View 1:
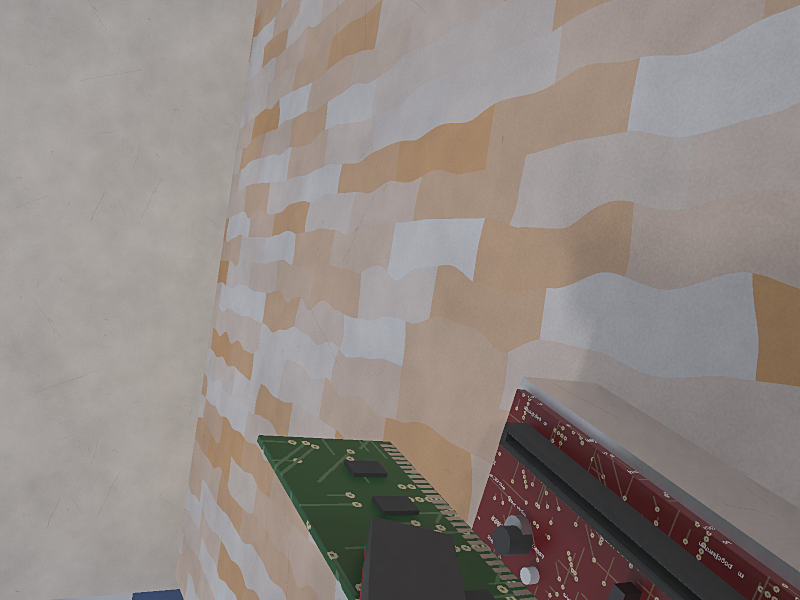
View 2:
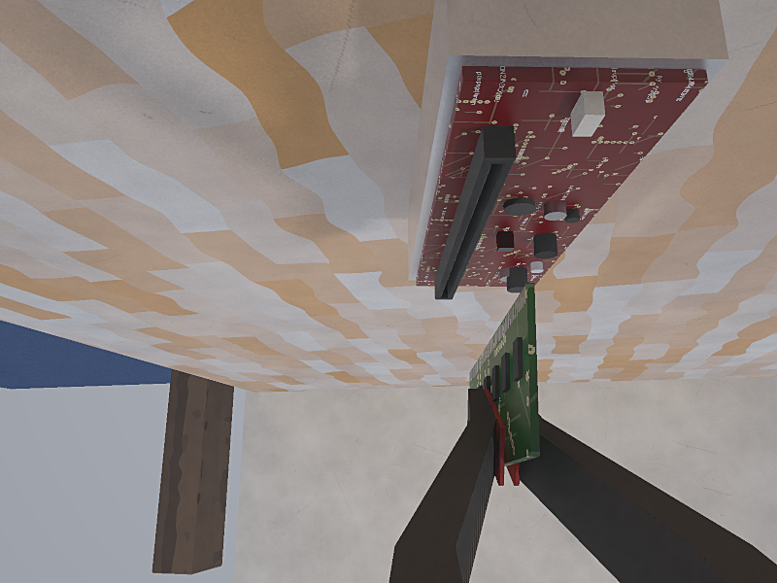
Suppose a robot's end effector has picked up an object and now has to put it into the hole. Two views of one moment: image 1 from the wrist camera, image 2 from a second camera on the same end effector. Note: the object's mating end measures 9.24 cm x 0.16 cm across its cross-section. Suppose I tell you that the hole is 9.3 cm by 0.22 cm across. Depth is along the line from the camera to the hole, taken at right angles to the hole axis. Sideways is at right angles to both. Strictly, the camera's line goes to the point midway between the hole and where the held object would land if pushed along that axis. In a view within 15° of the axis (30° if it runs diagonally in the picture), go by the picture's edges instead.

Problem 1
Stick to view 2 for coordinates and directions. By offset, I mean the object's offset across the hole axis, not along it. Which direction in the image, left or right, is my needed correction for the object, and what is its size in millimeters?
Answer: Left, 6.8 mm
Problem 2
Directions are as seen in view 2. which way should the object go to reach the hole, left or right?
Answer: left
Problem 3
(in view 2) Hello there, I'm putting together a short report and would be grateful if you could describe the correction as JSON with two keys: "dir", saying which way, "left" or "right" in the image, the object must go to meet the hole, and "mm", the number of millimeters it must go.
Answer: {"dir": "left", "mm": 6.8}
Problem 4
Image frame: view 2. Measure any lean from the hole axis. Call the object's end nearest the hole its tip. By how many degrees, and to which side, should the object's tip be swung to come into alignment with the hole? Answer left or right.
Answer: 2 degrees, left
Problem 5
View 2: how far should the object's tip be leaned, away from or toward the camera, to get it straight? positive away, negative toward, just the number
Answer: -3°
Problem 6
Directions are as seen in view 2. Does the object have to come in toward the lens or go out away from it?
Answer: in
